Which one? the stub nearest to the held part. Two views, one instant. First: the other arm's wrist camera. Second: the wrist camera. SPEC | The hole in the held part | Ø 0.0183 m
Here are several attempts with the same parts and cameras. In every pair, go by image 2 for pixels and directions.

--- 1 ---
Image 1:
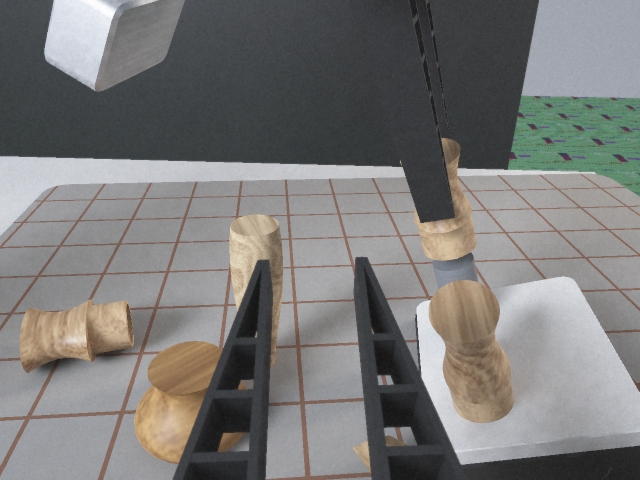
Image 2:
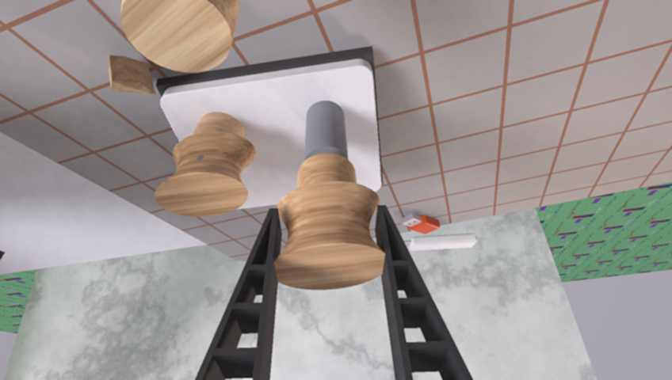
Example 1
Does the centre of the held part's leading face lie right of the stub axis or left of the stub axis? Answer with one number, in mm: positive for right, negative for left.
0.0

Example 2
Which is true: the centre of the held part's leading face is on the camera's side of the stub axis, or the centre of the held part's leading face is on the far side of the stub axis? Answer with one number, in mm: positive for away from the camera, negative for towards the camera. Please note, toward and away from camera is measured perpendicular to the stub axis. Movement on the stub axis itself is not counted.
0.0

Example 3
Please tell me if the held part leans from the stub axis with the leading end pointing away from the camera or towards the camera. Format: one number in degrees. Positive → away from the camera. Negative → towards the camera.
0
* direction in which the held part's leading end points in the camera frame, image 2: [-0.03, -0.69, 0.72]

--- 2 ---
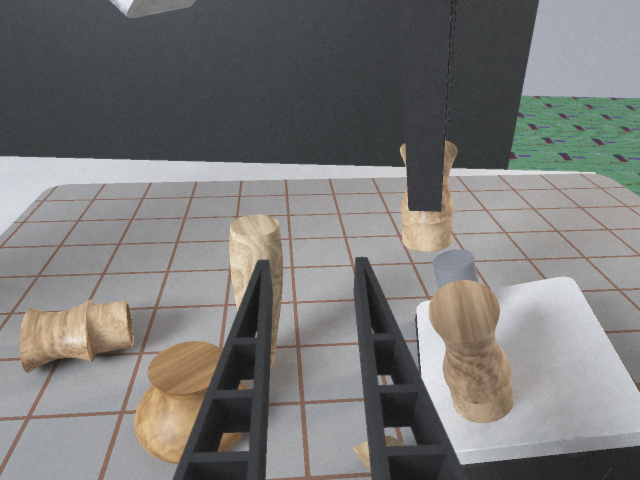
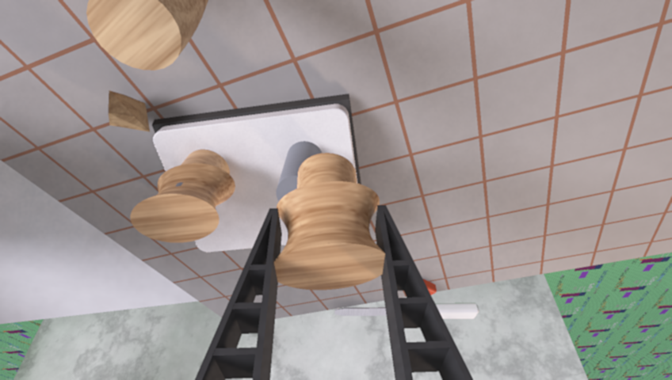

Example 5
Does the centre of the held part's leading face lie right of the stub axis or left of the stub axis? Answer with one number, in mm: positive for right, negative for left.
9.9

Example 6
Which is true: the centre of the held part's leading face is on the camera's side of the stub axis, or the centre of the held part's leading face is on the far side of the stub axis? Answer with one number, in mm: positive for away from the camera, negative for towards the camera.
-12.8

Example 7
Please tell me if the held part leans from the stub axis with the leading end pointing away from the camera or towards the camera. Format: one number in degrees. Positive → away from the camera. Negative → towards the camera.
-12
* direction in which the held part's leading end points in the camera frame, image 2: [-0.03, -0.69, 0.72]

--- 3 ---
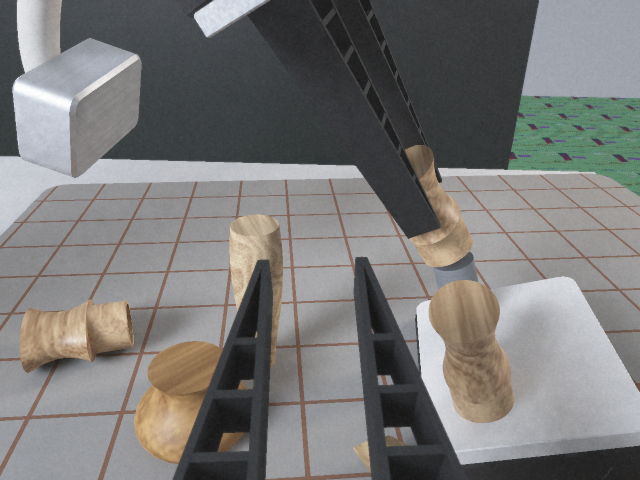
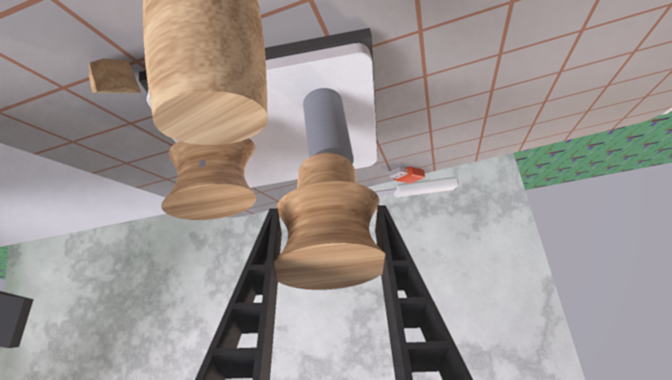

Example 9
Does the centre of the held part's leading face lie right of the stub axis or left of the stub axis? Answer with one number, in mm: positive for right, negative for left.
-2.6

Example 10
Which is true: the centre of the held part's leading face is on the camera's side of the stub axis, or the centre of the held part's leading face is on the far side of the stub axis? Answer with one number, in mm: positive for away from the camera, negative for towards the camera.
-1.0

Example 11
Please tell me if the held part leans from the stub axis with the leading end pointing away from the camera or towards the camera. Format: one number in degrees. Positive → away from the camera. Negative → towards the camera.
12
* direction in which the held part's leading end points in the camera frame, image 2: [-0.03, -0.69, 0.72]

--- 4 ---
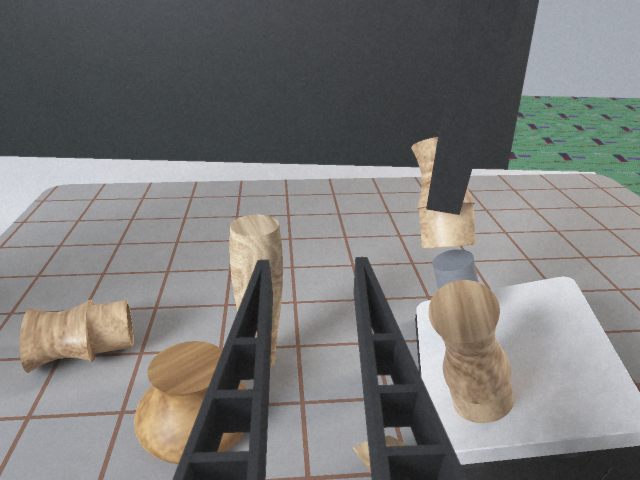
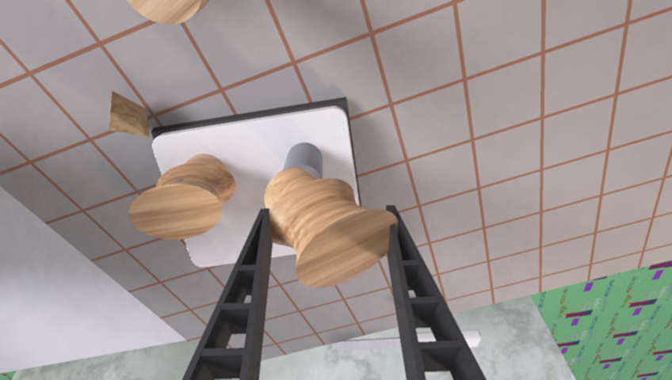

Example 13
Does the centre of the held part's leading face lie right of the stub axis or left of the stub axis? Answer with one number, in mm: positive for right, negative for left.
-3.2

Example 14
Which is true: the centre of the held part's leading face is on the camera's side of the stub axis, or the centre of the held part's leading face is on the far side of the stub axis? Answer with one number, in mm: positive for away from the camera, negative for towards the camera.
0.8
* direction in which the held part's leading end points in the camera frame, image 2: [-0.50, -0.38, 0.78]
